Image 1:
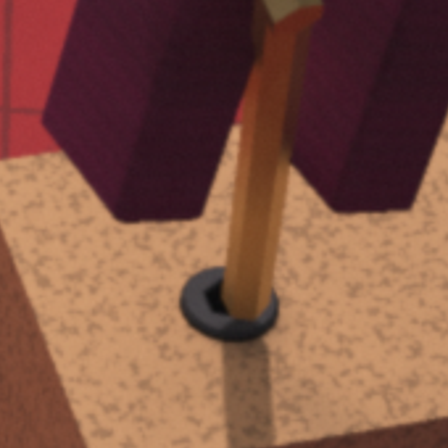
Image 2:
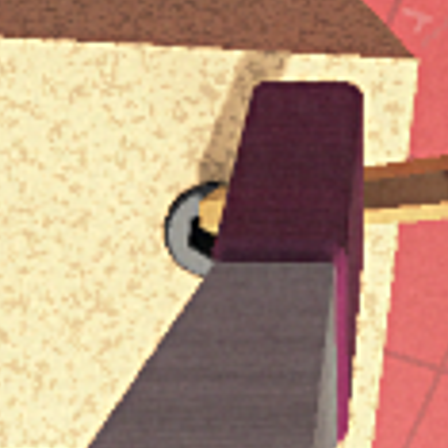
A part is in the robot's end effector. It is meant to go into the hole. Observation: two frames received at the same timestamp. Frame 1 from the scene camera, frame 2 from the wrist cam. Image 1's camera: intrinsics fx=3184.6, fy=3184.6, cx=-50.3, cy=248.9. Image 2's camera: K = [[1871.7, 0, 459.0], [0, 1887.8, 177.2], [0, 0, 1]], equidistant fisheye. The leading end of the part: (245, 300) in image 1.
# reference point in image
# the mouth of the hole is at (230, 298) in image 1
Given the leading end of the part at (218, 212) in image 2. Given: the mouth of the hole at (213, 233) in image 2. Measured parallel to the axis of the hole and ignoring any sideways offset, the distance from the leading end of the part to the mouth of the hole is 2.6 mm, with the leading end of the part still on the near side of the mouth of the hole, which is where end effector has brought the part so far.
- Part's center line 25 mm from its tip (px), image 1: (259, 199)
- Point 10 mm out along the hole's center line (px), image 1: (243, 221)
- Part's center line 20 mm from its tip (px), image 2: (303, 203)
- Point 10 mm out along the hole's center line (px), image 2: (229, 272)
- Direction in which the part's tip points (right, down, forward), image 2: [-0.46, 0.06, 0.88]
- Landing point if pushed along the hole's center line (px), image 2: (214, 203)
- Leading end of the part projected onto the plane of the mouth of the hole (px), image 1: (242, 320)
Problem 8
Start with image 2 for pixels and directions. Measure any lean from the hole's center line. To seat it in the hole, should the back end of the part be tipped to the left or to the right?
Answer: left
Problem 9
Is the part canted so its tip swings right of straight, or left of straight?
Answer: Left
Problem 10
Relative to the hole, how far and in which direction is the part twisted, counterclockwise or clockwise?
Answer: It's twisted 6° counterclockwise.
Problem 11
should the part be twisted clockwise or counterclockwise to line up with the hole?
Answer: clockwise
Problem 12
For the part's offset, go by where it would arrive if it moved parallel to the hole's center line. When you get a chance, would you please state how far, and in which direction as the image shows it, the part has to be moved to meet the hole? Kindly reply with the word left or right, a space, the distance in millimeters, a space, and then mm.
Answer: left 1.1 mm
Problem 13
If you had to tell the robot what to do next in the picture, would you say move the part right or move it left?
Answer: I'd say move it left.
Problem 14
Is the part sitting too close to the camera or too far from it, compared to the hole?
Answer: Too close
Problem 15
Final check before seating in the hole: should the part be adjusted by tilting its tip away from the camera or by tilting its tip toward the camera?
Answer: It should be adjusted by tilting its tip 15° toward the camera.
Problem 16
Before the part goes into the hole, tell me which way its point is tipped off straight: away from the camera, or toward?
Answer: Away
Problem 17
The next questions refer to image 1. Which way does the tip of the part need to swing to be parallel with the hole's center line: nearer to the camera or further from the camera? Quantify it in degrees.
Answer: Nearer, 25 deg
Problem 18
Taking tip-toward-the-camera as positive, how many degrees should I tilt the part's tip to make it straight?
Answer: 25 degrees
